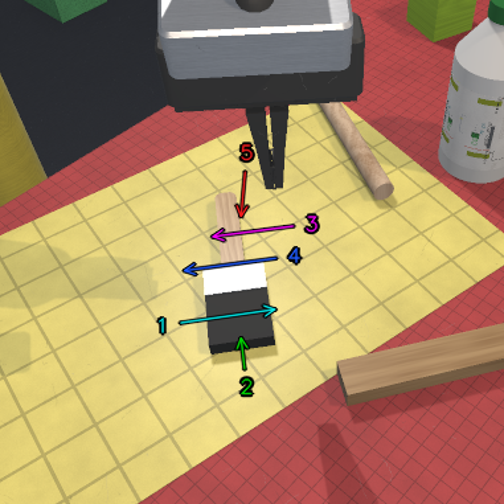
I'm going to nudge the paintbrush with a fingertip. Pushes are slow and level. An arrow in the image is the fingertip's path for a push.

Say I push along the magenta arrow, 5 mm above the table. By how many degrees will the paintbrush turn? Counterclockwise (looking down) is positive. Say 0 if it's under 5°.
21
